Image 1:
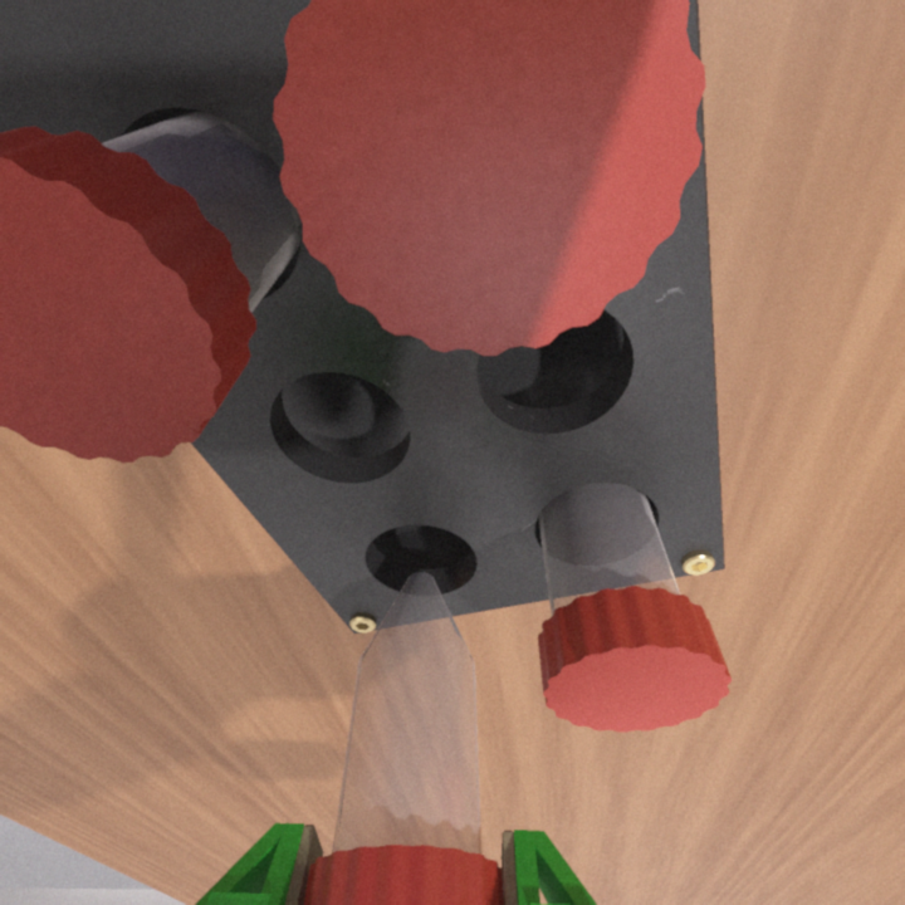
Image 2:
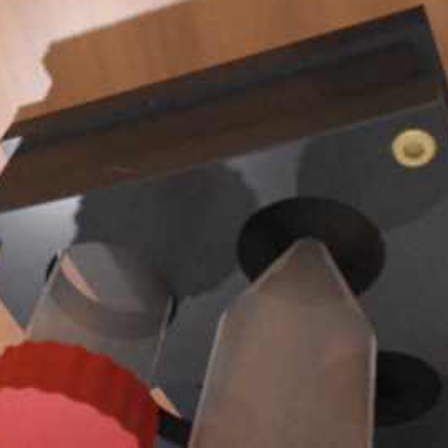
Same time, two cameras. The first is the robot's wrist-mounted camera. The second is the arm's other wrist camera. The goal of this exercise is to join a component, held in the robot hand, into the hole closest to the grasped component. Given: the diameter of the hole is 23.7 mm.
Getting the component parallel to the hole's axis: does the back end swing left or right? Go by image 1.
left

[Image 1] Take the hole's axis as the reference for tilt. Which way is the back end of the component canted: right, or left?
It's canted right.

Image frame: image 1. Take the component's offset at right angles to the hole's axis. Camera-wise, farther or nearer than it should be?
Farther
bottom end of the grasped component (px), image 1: (421, 579)
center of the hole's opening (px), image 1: (421, 562)
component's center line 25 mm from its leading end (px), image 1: (415, 698)
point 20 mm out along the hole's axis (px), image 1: (412, 651)
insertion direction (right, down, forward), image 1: [0.03, -0.64, 0.77]
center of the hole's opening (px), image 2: (310, 254)
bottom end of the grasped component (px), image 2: (309, 251)
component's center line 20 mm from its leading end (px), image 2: (295, 346)
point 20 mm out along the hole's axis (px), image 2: (302, 349)
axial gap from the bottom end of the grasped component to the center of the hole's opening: 2 mm
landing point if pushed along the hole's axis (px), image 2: (310, 241)
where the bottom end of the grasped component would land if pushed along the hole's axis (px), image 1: (422, 571)

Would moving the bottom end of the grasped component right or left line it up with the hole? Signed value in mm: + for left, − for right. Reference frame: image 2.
0
